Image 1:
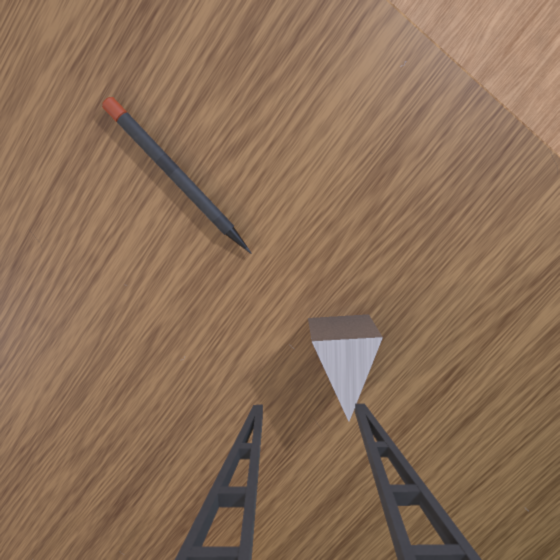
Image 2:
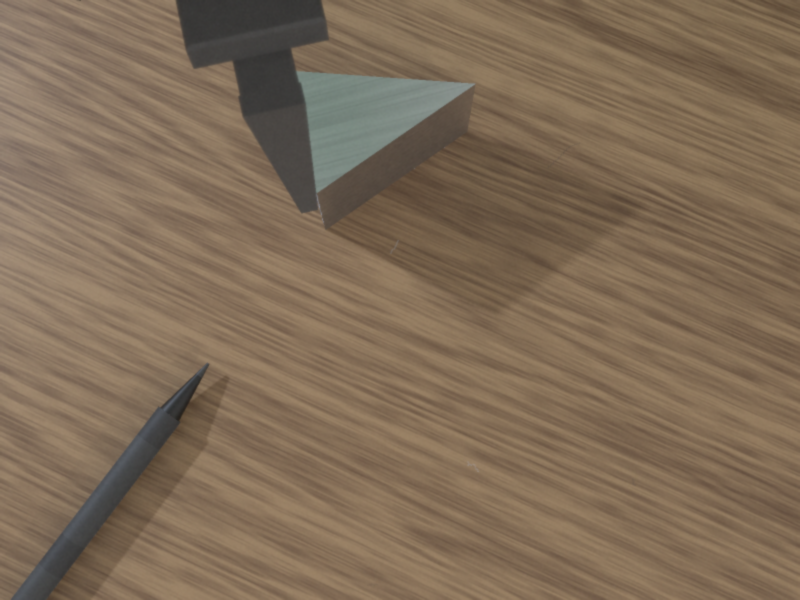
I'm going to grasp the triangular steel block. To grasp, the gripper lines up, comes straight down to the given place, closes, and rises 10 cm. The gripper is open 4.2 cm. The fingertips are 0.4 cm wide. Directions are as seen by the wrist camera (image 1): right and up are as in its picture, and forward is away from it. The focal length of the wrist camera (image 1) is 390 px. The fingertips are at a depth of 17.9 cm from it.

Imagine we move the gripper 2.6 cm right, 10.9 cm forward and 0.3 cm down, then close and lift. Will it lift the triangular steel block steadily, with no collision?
Yes.
